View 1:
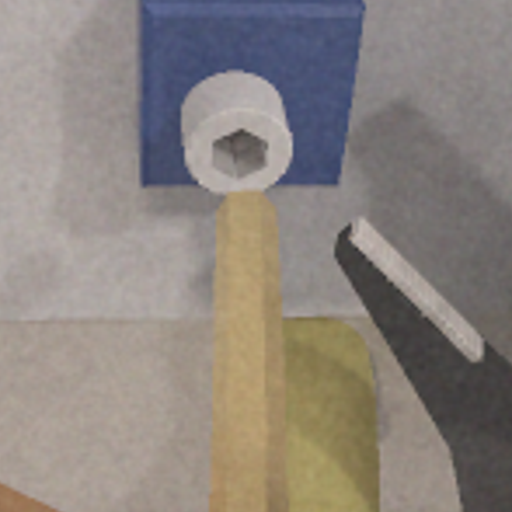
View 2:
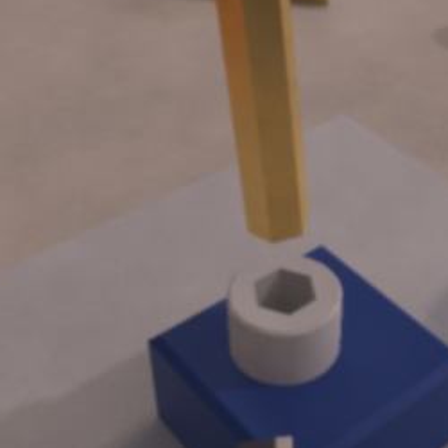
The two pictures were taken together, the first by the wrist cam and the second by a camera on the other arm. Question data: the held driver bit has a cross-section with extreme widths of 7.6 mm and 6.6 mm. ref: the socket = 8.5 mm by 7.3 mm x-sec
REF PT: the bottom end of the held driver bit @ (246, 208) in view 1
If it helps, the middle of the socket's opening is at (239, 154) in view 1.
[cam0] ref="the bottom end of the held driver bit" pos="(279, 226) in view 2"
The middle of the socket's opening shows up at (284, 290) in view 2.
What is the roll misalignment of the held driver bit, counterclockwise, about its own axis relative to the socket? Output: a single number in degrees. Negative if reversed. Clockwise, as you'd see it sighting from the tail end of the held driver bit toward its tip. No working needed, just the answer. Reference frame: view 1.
-21
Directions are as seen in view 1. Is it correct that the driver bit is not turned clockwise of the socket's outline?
No
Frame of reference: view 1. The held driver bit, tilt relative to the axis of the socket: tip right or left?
Right
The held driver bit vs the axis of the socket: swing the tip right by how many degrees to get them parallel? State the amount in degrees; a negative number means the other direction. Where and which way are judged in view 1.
-6
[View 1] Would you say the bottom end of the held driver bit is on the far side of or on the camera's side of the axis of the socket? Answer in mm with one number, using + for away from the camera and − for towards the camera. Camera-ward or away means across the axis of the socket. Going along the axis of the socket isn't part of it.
0
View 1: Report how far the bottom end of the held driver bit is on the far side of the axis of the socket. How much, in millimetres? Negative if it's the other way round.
0
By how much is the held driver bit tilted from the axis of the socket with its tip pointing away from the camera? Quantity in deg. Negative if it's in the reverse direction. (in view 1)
-1
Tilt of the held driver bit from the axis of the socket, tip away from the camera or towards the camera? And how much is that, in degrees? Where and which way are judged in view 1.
1° towards
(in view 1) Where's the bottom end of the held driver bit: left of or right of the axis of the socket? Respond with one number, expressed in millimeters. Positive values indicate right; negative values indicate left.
0
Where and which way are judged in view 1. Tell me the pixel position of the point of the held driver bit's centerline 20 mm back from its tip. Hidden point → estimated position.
(248, 325)
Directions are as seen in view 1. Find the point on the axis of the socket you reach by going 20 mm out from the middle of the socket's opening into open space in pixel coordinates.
(257, 254)
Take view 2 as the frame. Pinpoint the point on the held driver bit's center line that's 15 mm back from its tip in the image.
(266, 117)
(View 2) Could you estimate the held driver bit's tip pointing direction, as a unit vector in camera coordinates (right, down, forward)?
[0.07, 0.84, 0.54]
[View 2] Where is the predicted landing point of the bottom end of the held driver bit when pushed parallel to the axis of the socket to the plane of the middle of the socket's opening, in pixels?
(279, 291)
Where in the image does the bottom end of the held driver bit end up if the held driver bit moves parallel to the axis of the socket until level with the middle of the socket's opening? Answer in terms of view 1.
(237, 158)
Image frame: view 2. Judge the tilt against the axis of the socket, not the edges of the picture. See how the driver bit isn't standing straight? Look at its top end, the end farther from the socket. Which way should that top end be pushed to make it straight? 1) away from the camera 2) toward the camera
2
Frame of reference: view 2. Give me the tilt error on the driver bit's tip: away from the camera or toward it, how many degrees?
Toward the camera, 3°
